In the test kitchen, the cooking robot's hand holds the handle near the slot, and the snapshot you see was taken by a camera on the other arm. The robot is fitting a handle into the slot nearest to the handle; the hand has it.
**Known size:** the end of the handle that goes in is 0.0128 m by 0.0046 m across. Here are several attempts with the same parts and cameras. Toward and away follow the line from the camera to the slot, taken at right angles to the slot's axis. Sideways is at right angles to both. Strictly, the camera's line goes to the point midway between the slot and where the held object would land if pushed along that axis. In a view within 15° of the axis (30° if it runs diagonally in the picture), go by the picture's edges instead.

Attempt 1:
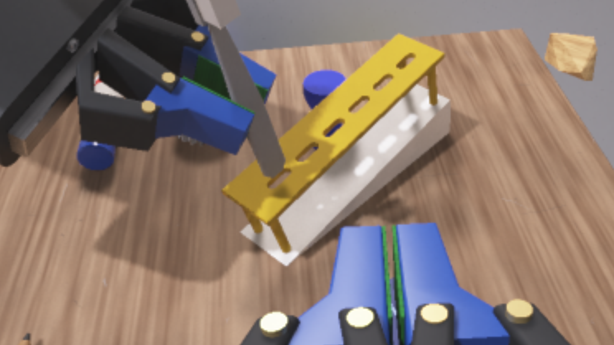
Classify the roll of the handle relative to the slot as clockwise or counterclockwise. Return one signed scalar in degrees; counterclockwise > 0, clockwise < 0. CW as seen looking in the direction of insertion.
0.0

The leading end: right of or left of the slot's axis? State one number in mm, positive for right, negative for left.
0.0

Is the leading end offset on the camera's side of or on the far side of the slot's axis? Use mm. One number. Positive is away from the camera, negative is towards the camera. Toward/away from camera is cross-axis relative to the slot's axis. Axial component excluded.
-0.1
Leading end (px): [276, 172]
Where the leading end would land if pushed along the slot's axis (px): [279, 178]
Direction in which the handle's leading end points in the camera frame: [0.11, 0.60, 0.79]

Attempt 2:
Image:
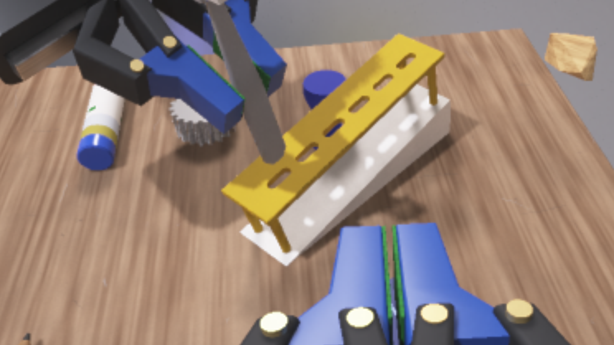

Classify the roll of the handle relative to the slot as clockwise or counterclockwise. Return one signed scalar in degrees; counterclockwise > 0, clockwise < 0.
0.2

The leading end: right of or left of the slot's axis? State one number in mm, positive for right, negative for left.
2.3
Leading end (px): [276, 158]
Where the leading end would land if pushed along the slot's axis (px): [284, 177]
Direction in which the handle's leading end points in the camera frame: [0.11, 0.60, 0.79]

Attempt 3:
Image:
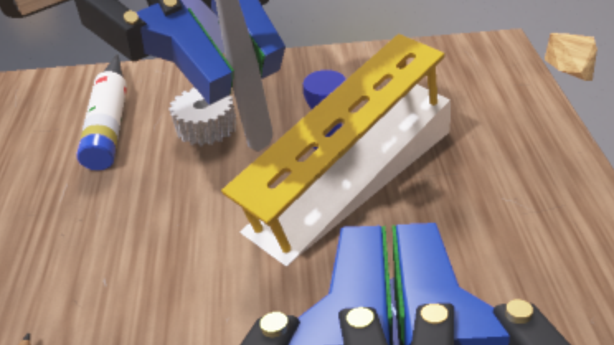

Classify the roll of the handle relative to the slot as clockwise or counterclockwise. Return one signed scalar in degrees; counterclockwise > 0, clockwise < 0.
-1.7

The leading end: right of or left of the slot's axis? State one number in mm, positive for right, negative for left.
-1.5

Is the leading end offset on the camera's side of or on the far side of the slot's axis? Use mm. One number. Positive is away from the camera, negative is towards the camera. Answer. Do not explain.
-0.8
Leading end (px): [262, 146]
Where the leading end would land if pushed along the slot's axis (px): [276, 180]
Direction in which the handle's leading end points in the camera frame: [0.03, 0.69, 0.72]

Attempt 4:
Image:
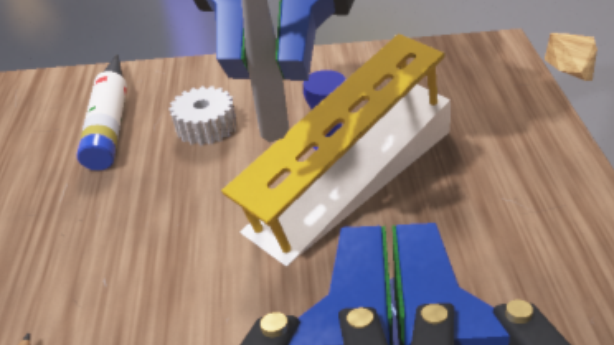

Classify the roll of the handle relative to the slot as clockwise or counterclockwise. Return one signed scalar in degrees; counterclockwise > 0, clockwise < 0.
-24.2

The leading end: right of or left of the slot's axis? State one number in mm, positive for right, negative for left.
5.2
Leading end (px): [275, 138]
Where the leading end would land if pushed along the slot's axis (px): [289, 174]
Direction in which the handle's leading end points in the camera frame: [-0.03, 0.67, 0.75]

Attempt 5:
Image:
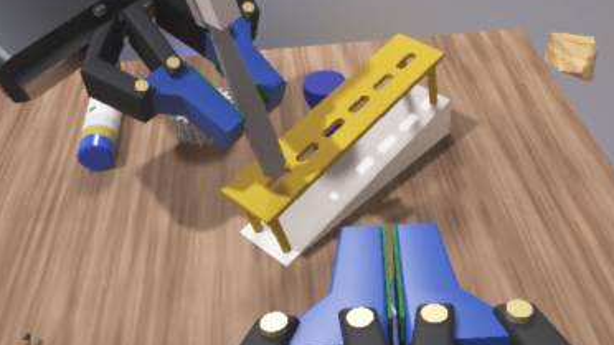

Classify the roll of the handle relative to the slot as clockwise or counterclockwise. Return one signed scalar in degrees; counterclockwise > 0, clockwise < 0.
0.0

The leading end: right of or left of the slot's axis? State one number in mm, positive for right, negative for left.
0.0

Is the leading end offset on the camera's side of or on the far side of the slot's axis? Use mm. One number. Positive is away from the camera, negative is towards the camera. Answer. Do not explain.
0.0
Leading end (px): [276, 172]
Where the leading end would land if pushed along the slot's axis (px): [279, 178]
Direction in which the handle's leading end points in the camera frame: [0.11, 0.60, 0.79]

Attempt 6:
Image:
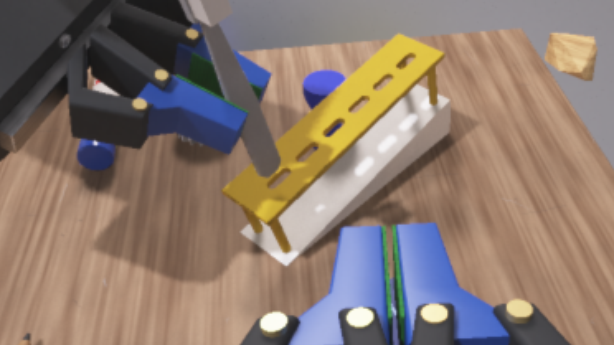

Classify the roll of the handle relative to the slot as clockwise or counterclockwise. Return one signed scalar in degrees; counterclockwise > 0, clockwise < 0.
-2.9

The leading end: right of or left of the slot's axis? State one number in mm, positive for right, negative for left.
-2.0

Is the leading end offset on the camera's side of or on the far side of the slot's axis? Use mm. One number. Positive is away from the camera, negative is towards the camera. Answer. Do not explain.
-1.3
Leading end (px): [271, 172]
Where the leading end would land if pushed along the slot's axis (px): [275, 181]
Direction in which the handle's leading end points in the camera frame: [0.11, 0.60, 0.79]

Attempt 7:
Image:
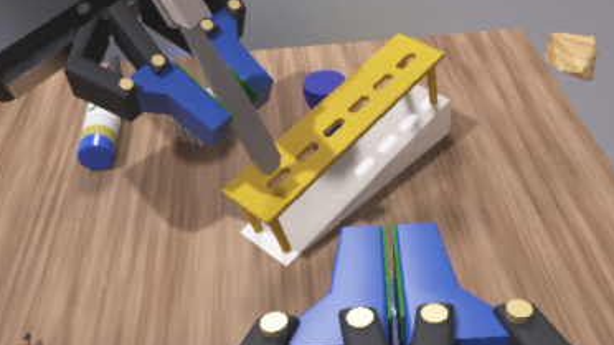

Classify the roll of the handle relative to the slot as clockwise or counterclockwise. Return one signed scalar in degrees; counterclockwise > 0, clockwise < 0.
0.7

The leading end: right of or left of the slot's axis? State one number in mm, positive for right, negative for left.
-0.7

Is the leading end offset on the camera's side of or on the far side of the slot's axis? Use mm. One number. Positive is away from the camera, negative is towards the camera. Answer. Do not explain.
1.5
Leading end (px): [273, 169]
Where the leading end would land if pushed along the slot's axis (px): [276, 176]
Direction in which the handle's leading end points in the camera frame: [0.21, 0.58, 0.78]

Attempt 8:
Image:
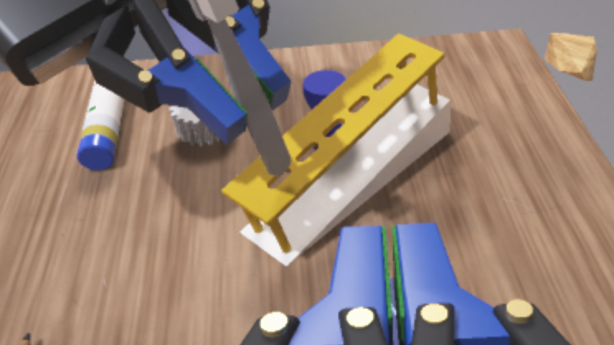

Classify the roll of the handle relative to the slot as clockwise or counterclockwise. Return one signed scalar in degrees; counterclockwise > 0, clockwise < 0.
-4.8

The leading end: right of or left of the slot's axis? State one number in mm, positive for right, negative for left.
2.5
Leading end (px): [282, 171]
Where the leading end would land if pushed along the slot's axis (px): [284, 177]
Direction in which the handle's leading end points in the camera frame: [0.15, 0.62, 0.77]
